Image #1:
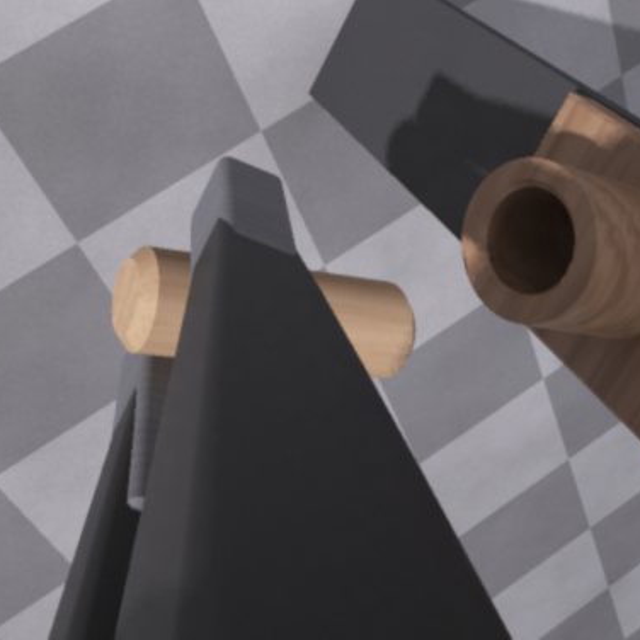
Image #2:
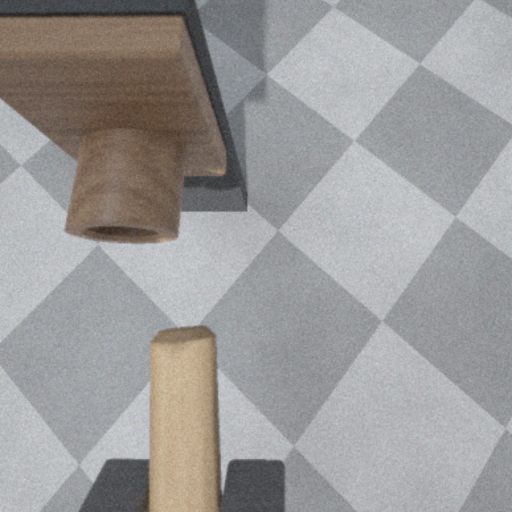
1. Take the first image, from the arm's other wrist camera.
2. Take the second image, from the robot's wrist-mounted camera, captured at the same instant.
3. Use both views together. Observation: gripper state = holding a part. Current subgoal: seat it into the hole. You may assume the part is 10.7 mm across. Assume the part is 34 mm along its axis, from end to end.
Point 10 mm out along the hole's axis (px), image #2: (115, 291)
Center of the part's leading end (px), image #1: (395, 330)
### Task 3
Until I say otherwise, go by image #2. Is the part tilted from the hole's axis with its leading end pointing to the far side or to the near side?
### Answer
Near side
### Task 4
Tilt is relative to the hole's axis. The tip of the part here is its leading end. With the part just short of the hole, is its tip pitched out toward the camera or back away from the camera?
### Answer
Out toward the camera
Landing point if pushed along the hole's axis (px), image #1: (490, 343)
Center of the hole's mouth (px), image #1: (524, 238)
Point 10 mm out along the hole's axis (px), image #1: (468, 226)
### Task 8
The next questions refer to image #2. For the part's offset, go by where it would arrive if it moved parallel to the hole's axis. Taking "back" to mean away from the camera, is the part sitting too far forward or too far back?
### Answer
too far forward
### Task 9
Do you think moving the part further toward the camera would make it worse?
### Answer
Yes
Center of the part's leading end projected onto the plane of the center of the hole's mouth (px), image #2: (191, 230)
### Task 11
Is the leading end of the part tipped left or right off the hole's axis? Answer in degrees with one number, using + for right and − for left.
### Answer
-6.1
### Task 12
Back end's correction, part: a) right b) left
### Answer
b
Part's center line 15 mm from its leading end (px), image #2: (185, 433)
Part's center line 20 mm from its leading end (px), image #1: (243, 311)
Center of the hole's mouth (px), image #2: (123, 234)
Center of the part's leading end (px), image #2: (183, 328)
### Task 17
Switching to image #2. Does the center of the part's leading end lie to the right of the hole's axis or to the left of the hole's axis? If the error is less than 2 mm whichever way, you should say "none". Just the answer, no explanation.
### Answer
Right
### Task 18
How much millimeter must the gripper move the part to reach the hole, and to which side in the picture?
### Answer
12 mm to the left
